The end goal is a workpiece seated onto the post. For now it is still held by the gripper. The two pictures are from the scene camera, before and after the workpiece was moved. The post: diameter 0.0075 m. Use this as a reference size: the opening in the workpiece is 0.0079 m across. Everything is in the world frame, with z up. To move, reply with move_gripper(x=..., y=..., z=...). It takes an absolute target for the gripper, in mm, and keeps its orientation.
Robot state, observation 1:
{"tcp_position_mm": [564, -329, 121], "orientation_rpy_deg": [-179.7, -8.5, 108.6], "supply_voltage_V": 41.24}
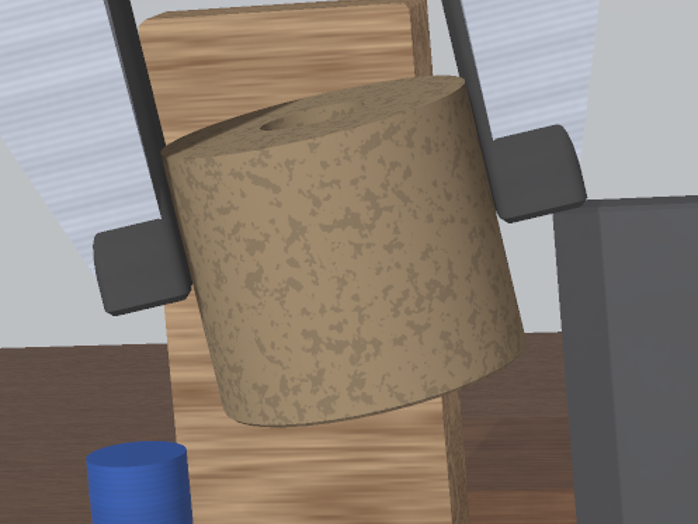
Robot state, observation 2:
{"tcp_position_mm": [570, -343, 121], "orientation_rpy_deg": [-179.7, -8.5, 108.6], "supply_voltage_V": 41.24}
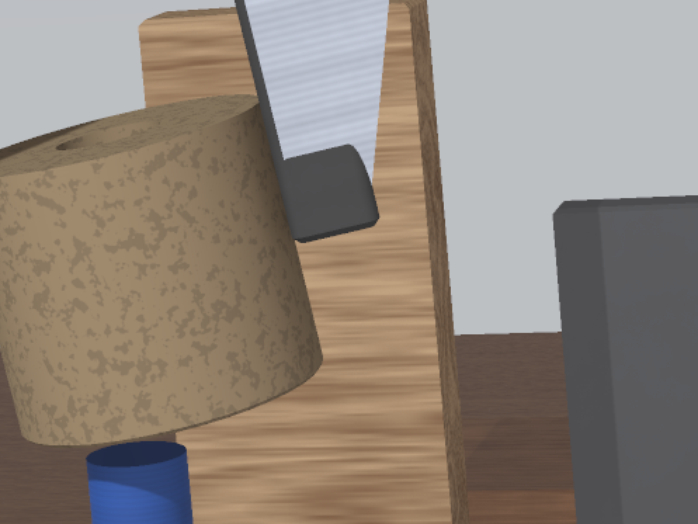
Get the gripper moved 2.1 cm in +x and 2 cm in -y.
move_gripper(x=591, y=-363, z=121)
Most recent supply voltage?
41.24 V
